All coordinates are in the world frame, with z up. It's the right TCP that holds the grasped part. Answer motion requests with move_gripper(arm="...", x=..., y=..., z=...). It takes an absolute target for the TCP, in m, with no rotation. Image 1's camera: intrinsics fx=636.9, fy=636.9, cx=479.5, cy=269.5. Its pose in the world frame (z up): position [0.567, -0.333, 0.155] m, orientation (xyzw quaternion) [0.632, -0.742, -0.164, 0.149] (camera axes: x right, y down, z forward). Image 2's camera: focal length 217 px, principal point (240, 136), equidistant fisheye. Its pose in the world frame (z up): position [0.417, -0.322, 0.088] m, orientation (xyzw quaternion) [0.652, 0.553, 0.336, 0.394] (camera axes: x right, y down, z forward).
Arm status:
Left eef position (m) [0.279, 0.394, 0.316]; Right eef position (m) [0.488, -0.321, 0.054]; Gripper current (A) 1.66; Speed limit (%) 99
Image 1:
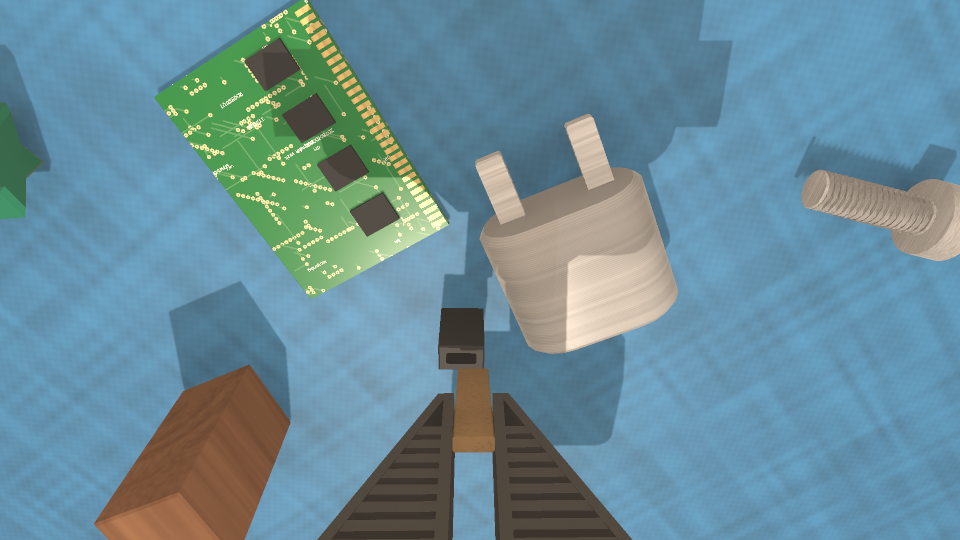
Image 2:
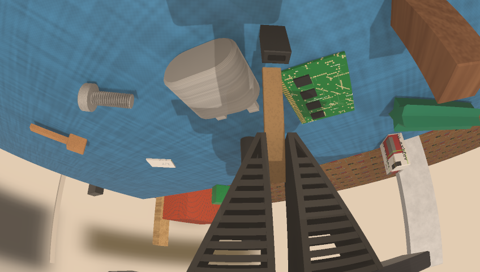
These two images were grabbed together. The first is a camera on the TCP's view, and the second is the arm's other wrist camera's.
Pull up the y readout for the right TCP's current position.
-0.321 m
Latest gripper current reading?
1.66 A
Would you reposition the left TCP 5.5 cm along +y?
move_gripper(arm="left", x=0.279, y=0.449, z=0.316)
